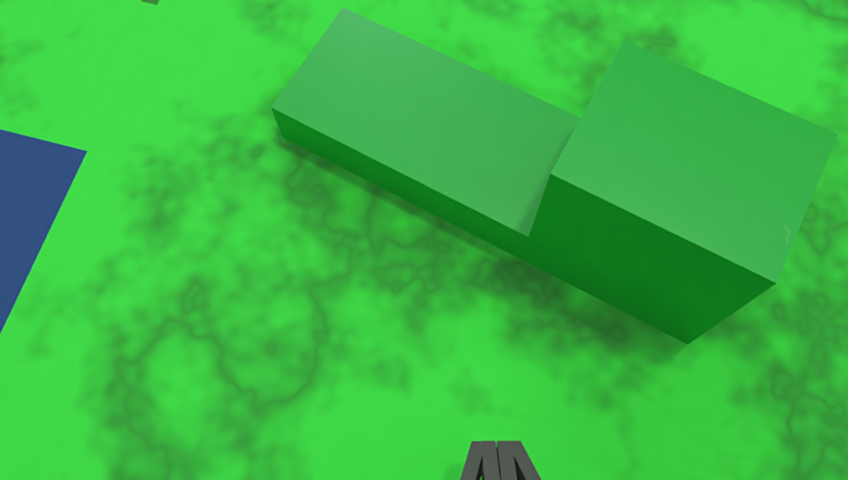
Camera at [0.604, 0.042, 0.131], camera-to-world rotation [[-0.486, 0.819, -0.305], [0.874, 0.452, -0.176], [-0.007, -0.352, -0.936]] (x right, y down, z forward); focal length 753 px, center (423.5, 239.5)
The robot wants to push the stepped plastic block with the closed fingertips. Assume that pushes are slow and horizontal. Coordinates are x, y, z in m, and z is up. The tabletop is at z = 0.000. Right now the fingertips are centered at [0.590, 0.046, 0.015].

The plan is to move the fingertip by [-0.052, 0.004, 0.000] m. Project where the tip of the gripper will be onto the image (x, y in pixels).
[655, 186]

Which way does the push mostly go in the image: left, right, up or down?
up

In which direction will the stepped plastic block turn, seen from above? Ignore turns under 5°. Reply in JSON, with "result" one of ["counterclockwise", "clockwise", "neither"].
{"result": "counterclockwise"}
